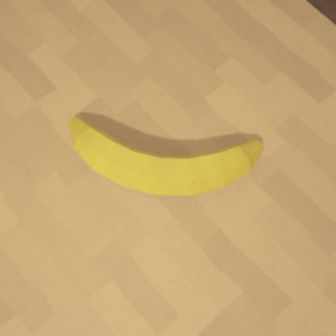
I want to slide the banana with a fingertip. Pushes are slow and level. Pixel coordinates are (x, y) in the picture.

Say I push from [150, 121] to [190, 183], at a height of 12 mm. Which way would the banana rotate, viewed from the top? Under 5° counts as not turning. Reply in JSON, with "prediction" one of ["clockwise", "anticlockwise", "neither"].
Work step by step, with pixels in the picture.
In the picture, it goes mostly down.
The center of mass is at [160, 163].
The push's line passes right of the center of mass.
Pushing down, right of the center of mass, turns it clockwise.
Answer: {"prediction": "clockwise"}
